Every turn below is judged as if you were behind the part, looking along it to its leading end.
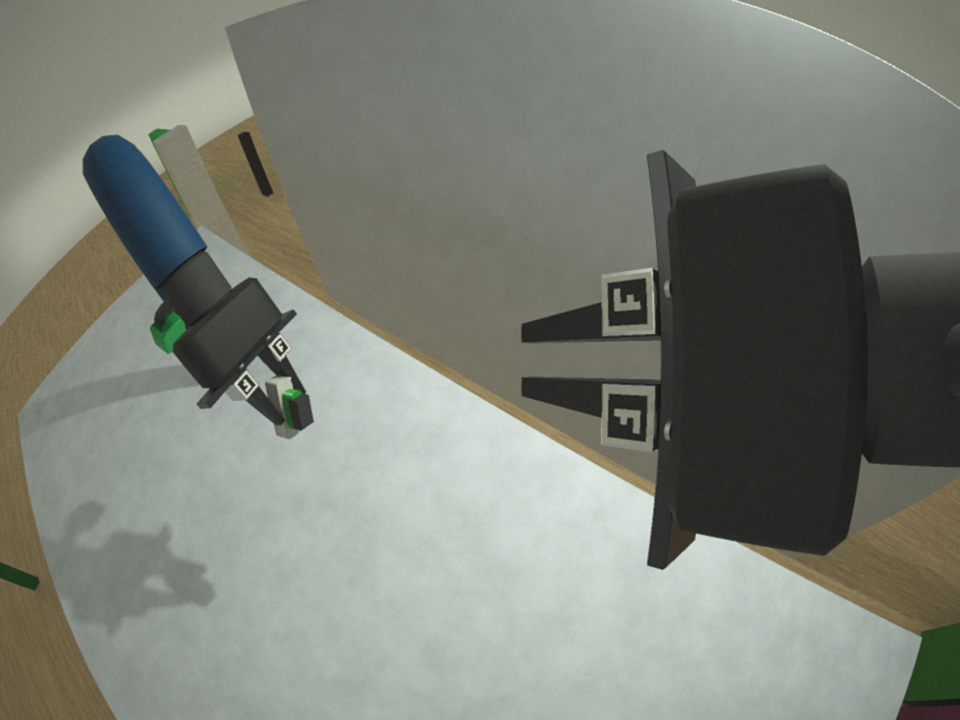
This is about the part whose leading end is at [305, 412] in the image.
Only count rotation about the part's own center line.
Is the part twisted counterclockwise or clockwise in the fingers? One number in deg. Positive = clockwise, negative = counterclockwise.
-23.3
